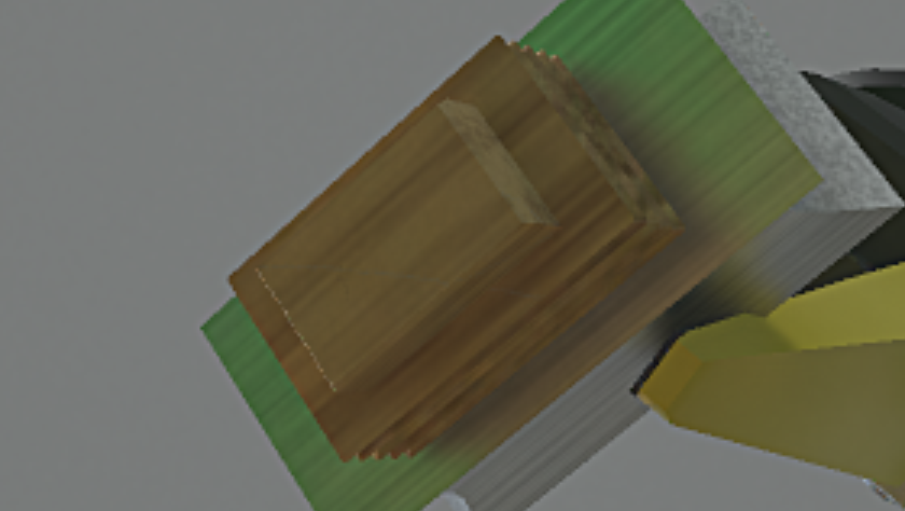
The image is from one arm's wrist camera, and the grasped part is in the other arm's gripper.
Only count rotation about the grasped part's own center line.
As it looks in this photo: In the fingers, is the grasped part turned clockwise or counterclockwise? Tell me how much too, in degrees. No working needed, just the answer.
14 degrees clockwise
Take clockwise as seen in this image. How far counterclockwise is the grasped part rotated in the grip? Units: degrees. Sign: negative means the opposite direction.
-14
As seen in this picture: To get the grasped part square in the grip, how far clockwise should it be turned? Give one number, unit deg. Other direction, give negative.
-14
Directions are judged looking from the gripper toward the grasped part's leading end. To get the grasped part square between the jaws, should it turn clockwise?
yes
